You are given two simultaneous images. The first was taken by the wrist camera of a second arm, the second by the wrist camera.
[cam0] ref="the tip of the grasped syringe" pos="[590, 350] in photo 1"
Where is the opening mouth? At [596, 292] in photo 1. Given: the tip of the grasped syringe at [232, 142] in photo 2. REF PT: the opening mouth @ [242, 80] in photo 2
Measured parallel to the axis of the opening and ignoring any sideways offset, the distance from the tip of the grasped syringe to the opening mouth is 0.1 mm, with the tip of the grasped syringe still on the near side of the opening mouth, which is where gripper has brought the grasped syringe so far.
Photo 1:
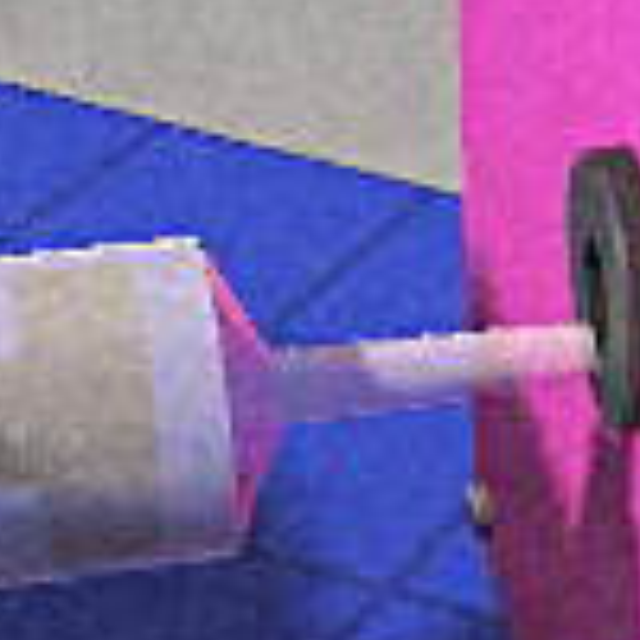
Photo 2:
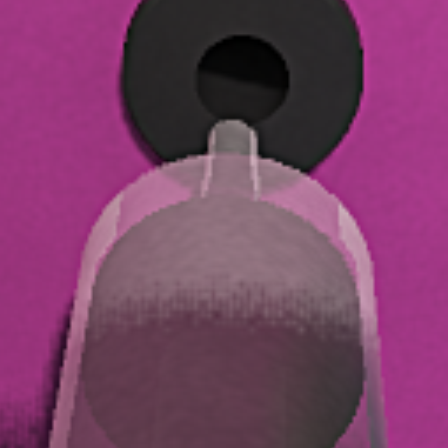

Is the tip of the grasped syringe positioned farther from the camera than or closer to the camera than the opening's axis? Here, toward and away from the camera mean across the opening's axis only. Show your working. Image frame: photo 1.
Photo 1: tip at [590, 350], opening at [596, 292]
Photo 2: tip at [232, 142], opening at [242, 80]
Let g be the gap along the axis, d the offset away from photo 1's camera, and s the offset downward in photo 1
s ≈ 3.2 mm
In photo 1 it looks 0.7 mm out along the axis: 0.98 g + 0.18 d = 0.7
In photo 2 it looks -0.5 mm across the axis (right is positive): -0.81 d + 0.59 s = -0.5
Solving: g = 0.2 mm, d = 2.9 mm
Answer: farther
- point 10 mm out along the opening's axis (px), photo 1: [413, 313]
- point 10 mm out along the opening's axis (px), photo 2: [240, 145]
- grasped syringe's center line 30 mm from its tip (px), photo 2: [222, 376]
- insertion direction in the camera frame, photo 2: [0.02, -0.61, 0.79]
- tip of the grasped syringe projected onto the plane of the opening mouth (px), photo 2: [232, 141]
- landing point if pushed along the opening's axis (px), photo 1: [593, 350]
